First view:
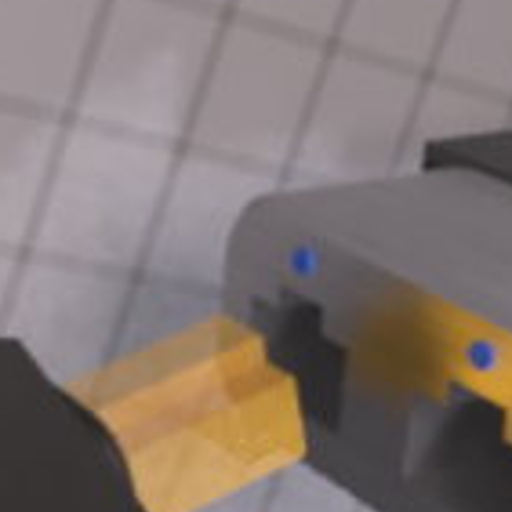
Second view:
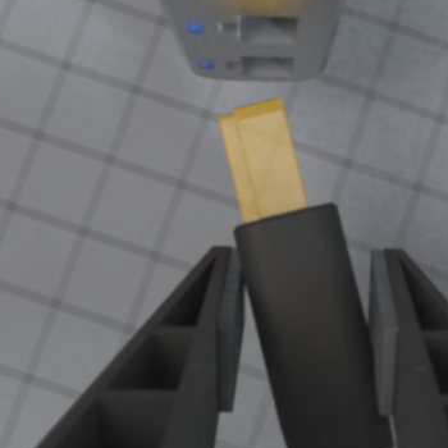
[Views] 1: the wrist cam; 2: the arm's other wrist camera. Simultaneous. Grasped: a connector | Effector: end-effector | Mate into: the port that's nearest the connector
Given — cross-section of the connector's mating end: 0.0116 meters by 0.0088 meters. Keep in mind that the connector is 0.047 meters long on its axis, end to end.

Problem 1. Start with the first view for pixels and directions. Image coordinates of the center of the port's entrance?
[293, 363]

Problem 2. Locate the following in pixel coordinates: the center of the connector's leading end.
[255, 386]

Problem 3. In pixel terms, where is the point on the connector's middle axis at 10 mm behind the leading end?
[141, 440]

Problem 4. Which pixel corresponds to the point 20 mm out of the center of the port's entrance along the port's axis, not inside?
[72, 405]

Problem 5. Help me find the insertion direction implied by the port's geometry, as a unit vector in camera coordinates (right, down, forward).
[0.90, -0.14, 0.41]

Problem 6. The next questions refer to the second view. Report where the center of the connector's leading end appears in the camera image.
[258, 109]

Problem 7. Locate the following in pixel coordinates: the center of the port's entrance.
[267, 66]

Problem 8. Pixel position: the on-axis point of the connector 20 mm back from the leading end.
[293, 251]

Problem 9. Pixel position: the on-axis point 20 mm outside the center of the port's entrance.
[263, 206]

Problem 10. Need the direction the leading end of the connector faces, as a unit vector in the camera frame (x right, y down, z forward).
[-0.24, -0.97, 0.09]

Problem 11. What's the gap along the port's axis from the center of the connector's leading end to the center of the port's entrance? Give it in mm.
6.9 mm

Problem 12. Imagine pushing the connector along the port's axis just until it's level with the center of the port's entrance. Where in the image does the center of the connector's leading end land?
[259, 59]

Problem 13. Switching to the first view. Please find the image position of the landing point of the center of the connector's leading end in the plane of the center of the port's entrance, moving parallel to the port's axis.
[330, 372]

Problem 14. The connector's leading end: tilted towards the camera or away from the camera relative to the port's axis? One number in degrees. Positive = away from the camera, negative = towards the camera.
-8

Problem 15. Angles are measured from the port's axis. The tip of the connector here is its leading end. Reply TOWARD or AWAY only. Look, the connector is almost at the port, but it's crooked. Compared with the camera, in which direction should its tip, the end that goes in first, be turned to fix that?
AWAY

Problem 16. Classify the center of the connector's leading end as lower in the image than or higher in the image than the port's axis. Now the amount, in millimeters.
1.2 mm lower

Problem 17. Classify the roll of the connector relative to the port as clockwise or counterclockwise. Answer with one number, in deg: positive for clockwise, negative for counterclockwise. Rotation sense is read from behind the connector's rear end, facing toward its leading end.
-2

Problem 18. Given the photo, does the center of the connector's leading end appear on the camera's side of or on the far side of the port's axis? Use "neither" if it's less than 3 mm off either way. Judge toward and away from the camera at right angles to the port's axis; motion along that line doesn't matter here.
Camera's side
